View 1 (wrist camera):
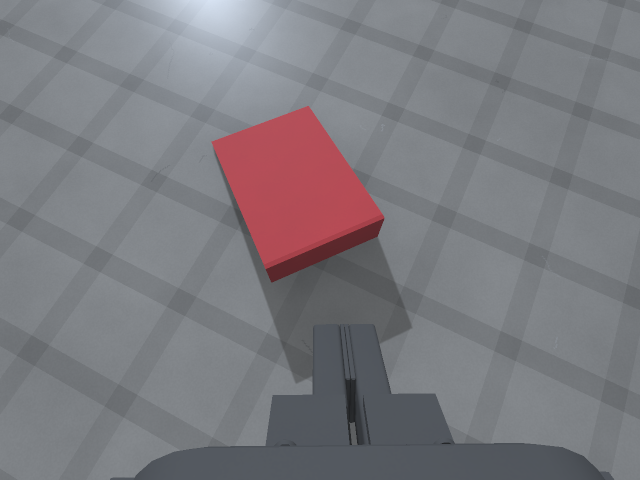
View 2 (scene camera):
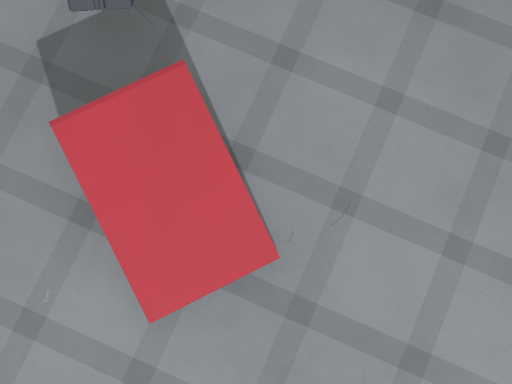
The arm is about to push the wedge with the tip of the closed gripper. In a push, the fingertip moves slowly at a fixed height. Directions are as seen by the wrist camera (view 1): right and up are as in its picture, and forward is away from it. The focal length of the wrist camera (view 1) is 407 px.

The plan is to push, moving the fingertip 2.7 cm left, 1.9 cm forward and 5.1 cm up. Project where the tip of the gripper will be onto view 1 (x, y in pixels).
(277, 212)

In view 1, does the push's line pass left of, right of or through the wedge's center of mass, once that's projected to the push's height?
Left of it

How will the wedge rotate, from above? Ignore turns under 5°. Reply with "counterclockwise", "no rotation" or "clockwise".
clockwise

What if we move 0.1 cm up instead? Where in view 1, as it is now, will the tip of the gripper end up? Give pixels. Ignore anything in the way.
(343, 341)
